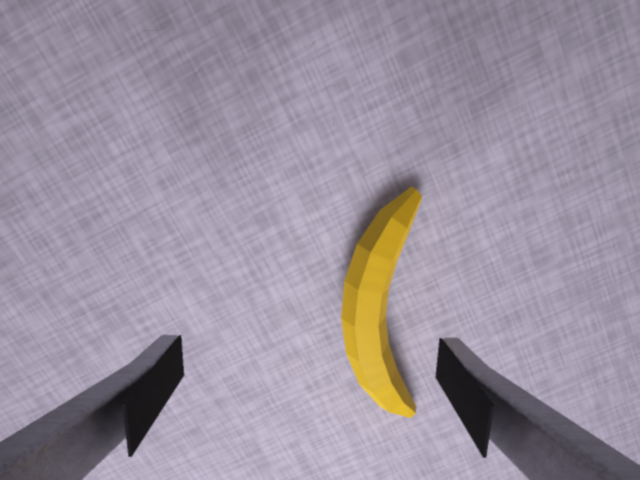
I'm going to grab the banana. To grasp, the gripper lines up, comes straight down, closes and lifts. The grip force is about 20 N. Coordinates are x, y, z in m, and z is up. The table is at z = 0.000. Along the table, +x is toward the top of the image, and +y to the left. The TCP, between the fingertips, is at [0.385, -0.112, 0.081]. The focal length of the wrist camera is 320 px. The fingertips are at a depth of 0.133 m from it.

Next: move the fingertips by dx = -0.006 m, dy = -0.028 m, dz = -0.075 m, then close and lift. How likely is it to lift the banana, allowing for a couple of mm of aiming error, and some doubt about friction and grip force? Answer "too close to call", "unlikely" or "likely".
likely

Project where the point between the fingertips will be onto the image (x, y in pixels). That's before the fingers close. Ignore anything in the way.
[356, 299]

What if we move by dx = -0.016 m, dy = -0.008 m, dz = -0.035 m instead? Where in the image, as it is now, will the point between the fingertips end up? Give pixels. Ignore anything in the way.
[326, 346]

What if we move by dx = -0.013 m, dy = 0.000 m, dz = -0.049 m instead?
[312, 329]
